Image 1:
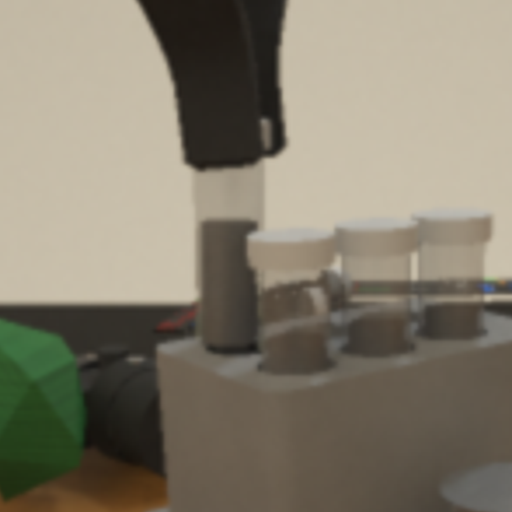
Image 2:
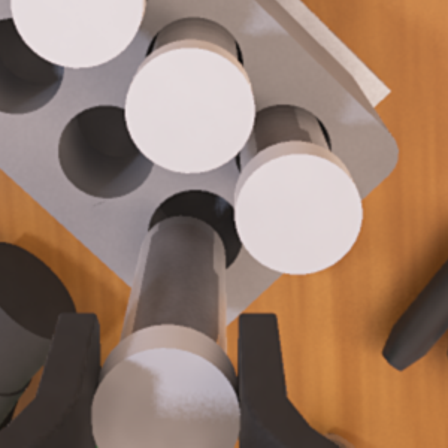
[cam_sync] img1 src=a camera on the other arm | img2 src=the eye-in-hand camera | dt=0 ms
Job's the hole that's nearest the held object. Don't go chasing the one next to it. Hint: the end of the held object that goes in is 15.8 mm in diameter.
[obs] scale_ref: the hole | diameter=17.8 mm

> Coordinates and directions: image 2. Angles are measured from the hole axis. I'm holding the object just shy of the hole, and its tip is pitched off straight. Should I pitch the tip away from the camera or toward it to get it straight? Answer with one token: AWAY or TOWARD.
TOWARD

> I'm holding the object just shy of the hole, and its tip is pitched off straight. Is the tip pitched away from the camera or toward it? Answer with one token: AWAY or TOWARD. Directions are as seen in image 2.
AWAY

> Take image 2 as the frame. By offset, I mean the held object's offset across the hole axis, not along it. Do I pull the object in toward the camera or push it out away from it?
Pull it in toward the camera, 3.8 mm.

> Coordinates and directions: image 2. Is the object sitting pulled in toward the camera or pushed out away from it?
Pushed out away from the camera, 3.8 mm.

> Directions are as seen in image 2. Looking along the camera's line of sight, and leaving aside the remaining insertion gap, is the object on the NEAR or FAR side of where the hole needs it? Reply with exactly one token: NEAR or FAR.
FAR

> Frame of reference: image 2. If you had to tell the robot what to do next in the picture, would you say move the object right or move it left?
I'd say move it right.
